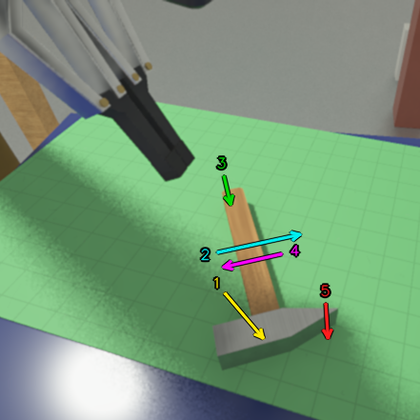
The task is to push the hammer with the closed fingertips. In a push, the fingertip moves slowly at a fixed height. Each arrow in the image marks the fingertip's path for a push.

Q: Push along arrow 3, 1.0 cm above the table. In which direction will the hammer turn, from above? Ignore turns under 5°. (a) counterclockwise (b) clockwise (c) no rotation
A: c
